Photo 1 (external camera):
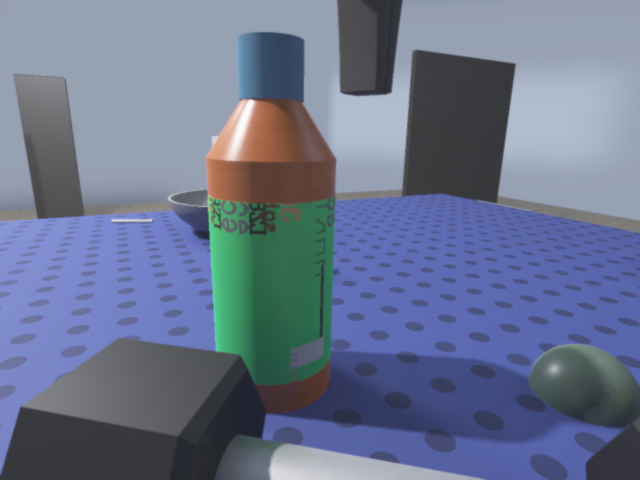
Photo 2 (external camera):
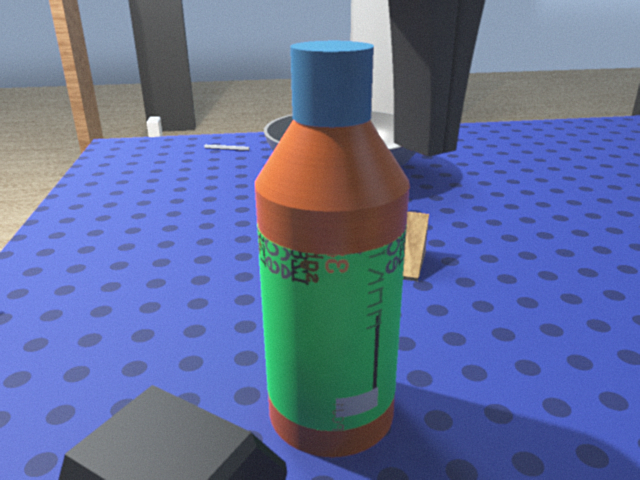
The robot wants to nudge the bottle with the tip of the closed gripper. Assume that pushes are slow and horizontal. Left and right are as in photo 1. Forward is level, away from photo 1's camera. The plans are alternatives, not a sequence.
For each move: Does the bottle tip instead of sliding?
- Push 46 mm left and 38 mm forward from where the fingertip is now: Yes.
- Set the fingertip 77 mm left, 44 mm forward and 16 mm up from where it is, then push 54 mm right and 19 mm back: Yes.
